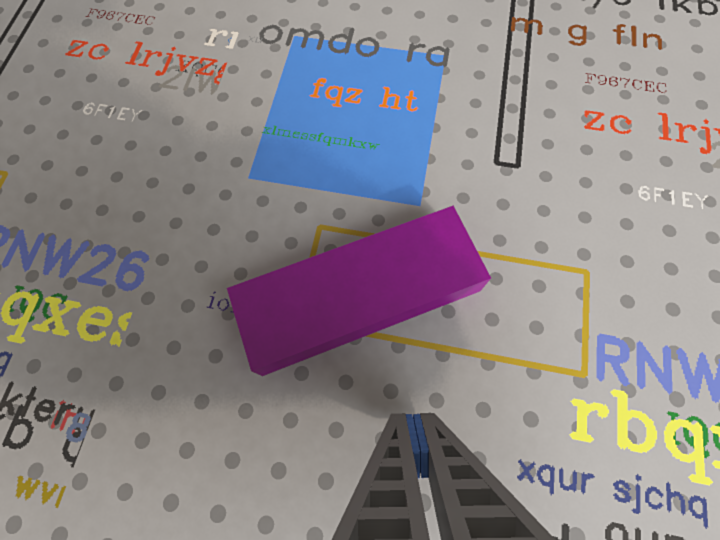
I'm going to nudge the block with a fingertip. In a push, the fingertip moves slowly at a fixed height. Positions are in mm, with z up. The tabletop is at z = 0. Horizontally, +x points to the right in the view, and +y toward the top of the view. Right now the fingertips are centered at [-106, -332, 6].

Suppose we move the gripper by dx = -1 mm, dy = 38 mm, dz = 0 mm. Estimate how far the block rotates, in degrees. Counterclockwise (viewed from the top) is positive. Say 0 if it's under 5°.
25

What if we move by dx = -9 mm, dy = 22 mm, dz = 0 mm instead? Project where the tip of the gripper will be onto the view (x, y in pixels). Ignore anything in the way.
[373, 333]

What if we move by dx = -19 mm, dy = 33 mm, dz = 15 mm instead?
[330, 275]
